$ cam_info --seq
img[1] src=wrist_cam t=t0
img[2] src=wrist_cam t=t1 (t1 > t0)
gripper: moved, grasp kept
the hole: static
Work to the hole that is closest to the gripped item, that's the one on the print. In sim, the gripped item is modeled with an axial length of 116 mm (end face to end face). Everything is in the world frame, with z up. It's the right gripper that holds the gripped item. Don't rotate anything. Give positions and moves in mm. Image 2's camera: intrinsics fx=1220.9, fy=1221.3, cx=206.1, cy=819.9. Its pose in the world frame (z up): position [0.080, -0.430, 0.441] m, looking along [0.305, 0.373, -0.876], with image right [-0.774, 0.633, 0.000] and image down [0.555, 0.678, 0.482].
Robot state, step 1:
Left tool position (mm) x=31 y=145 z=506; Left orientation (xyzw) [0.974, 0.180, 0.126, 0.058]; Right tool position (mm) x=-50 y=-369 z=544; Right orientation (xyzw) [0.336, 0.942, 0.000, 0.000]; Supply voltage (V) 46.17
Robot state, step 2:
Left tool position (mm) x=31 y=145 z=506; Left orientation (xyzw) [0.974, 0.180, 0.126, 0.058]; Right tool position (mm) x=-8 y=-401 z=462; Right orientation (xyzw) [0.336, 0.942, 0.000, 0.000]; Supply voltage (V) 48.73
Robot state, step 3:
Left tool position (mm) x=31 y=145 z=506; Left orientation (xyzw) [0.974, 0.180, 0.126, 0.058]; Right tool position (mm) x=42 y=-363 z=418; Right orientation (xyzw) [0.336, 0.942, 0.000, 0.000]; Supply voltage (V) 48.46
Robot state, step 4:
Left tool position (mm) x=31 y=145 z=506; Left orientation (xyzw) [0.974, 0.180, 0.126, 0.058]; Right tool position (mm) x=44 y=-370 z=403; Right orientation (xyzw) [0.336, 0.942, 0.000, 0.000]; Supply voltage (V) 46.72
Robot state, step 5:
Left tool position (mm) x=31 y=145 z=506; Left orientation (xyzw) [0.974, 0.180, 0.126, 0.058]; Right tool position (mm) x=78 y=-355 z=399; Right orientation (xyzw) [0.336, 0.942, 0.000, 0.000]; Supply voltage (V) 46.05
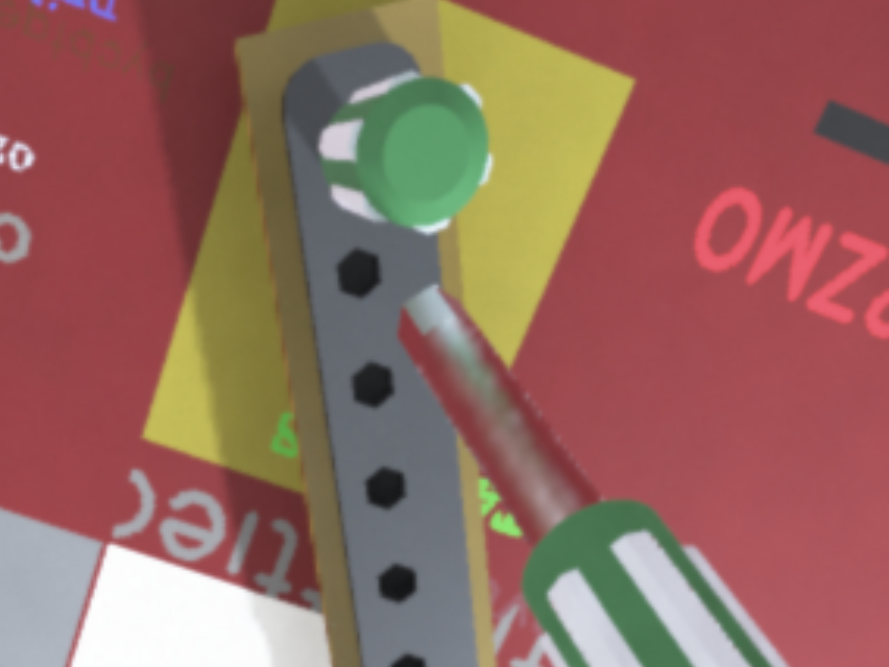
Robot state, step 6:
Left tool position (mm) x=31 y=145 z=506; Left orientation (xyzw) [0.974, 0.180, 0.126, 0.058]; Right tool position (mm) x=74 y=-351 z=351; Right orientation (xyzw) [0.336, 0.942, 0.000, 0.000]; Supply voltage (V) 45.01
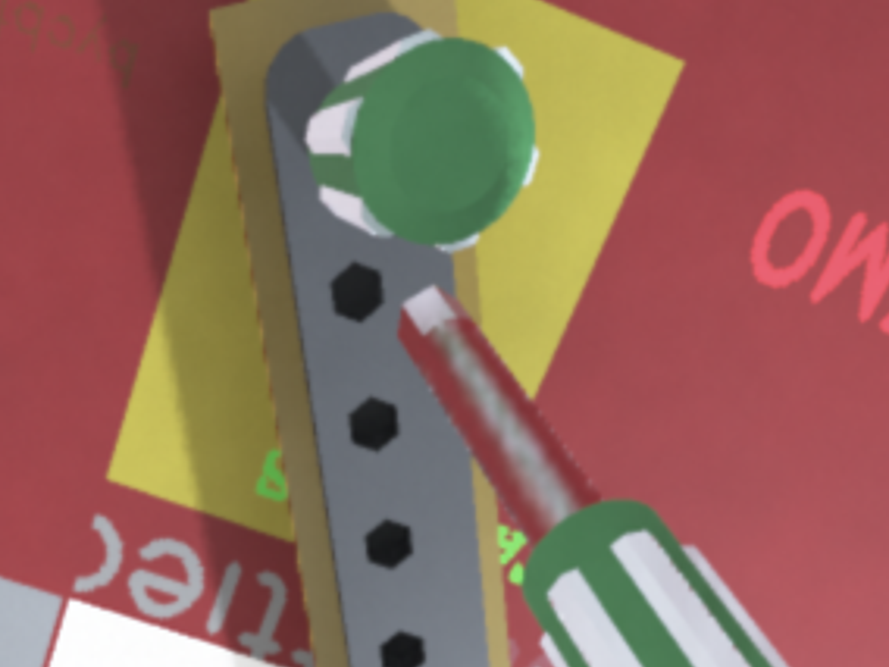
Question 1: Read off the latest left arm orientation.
[0.974, 0.180, 0.126, 0.058]

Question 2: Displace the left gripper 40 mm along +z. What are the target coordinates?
x=31 y=145 z=546
